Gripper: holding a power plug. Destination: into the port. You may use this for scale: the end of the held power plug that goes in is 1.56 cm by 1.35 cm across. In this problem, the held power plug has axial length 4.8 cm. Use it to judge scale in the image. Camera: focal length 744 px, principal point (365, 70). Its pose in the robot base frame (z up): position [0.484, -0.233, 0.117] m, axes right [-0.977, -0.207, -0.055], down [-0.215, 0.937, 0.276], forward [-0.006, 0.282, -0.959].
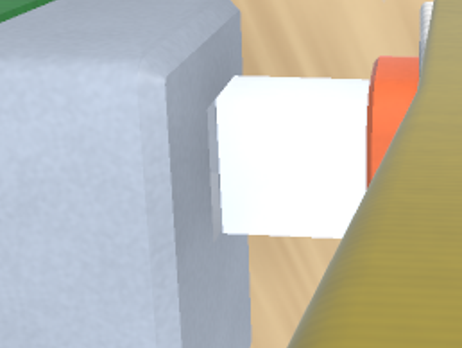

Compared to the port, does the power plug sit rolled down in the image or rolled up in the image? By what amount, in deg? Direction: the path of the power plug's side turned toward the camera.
0.9° down
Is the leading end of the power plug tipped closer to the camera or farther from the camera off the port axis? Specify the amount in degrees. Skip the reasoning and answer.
0.8° farther
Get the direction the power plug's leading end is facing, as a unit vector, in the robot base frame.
[0.98, 0.20, -0.01]
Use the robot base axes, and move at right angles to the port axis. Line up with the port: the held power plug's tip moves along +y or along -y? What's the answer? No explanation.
+y
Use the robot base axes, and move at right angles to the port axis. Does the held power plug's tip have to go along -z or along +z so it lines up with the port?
-z
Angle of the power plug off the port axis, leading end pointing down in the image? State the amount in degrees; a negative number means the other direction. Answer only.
-0.1
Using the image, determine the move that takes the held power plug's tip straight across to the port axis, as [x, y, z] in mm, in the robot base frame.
[-0.5, 2.6, -3.1]
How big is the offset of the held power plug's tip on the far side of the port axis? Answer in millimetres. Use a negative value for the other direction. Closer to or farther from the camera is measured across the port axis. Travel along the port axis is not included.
-4
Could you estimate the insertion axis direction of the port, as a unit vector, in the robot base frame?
[0.98, 0.19, 0.00]
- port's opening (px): (225, 154)
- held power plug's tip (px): (232, 143)
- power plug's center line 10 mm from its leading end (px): (318, 146)
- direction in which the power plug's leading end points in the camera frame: [-1.00, -0.03, 0.06]
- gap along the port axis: 2 mm
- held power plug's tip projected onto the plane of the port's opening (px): (218, 143)
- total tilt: 0.8°
